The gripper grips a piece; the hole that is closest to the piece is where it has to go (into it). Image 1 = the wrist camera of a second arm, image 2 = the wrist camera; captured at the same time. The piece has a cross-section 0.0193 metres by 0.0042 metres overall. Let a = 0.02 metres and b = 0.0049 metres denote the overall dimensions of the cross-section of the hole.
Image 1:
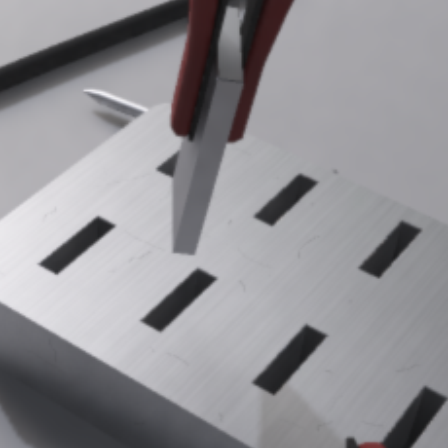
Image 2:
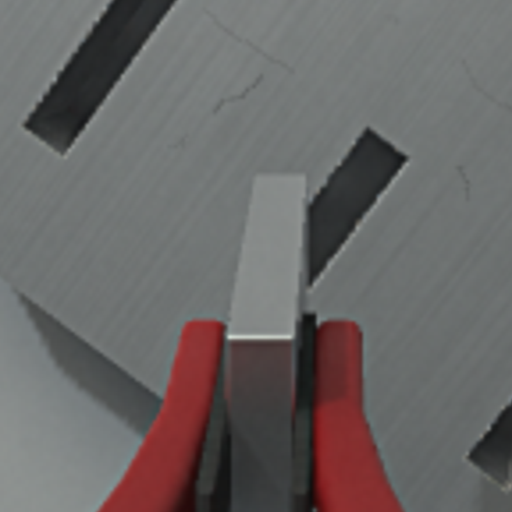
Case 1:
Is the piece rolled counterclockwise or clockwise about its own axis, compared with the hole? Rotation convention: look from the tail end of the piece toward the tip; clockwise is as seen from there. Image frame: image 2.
Counterclockwise
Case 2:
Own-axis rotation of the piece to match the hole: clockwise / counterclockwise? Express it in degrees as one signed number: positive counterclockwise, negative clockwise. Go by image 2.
-36.1
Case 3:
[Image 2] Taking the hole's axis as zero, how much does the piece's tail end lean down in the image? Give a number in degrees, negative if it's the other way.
5.8
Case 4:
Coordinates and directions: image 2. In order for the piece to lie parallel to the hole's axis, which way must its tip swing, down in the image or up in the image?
Down
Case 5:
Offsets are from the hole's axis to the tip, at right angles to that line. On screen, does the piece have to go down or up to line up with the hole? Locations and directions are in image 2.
Up
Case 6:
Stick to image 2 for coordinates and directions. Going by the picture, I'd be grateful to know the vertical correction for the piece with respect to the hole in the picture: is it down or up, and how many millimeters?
Up, 1.2 mm
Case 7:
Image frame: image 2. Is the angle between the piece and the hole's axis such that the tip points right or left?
Left
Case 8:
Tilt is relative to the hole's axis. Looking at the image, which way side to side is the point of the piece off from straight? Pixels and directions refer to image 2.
Left
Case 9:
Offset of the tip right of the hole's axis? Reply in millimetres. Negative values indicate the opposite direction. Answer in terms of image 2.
-0.8
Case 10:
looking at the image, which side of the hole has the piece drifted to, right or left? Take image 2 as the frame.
left
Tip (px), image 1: (183, 217)
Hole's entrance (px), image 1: (179, 299)
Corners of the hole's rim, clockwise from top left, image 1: (141, 320), (197, 268), (217, 278), (160, 331)
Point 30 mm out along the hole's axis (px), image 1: (190, 182)
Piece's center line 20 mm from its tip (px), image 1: (203, 138)
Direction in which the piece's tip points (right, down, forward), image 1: [-0.16, 0.62, 0.77]
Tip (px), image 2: (281, 286)
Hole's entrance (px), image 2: (325, 226)
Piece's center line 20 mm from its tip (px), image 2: (273, 368)
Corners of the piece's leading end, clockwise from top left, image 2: (255, 174), (306, 174), (307, 395), (257, 395)
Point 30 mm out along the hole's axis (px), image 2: (278, 290)
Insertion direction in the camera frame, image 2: [0.12, -0.12, 0.99]
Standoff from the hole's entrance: 22.7 mm
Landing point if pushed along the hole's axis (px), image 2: (316, 239)
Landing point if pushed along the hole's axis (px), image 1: (176, 303)
